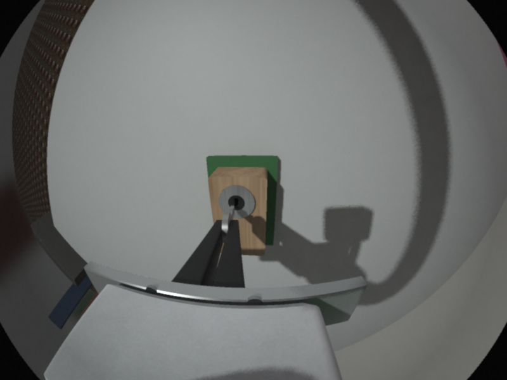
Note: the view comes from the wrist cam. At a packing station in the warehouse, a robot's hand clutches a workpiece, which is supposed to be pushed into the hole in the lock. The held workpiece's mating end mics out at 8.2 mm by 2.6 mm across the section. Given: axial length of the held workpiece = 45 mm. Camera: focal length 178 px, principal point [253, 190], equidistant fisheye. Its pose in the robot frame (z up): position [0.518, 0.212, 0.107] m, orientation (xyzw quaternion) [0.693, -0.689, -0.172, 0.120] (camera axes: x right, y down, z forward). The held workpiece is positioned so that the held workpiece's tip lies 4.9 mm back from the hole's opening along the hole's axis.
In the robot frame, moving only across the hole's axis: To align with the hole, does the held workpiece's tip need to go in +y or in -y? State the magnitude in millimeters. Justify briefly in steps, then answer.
Move right ≈ 1.4 mm, along [-0.34, -0.94, 0.00]
Move away from the camera ≈ -2.4 mm, along [-0.94, 0.34, 0.00]
y: 1.4 × -0.94 + -2.4 × 0.34 = -2.1 mm
Answer: 2.1 mm -y

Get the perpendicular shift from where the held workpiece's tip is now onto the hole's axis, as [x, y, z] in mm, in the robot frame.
[1.8, -2.1, 0.0]

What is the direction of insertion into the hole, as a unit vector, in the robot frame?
[0.00, 0.00, -1.00]

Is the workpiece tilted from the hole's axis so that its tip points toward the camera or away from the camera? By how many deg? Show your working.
Tip at [233, 207]
30 mm back along its center line: [228, 224]
If it were straight, that would be at [225, 229]
The difference has a component of 5.3 px toward the camera
At about 1.17 px/mm, that's 5.3 / 1.17 = 4.5 mm
Its rear end leans asin(4.5 / 30) = 9° that way, so its tip points away from the camera
Answer: 9° away

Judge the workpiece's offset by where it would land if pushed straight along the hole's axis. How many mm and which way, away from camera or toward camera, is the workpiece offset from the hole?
2.4 mm away from the camera.

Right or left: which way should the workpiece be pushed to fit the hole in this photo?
It should be pushed to the right.

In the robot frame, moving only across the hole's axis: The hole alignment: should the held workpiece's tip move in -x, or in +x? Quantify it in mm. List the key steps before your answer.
Move right ≈ 1.4 mm, along [-0.34, -0.94, 0.00]
Move away from the camera ≈ -2.4 mm, along [-0.94, 0.34, 0.00]
x: 1.4 × -0.34 + -2.4 × -0.94 = 1.8 mm
Answer: 1.8 mm +x
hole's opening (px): [236, 202]
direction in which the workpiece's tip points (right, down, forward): [0.00, -0.28, 0.96]
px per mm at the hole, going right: 1.2
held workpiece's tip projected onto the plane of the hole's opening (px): [234, 204]
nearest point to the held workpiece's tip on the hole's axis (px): [235, 205]
